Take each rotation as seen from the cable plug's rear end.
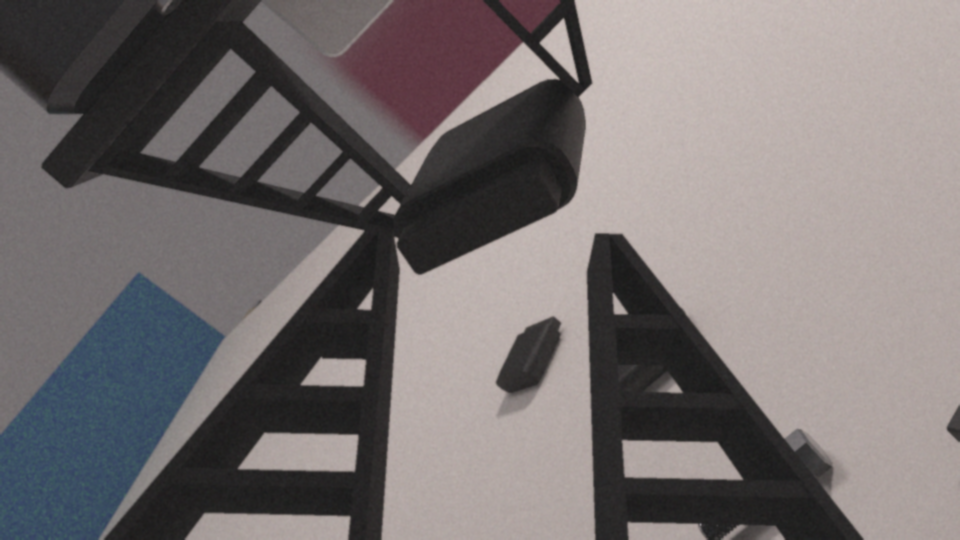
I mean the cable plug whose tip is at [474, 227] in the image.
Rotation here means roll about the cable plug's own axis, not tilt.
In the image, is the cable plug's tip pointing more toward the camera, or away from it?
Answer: toward

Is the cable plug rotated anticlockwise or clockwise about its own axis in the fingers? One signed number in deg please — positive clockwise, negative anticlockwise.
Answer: -15
